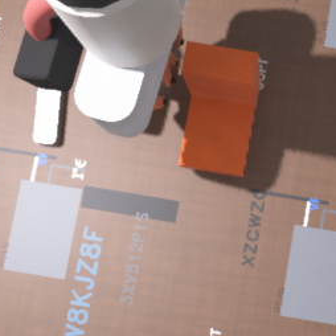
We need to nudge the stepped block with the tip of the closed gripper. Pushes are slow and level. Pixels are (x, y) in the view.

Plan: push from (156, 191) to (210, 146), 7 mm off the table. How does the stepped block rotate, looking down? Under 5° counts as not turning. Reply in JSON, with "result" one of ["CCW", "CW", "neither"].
{"result": "CCW"}
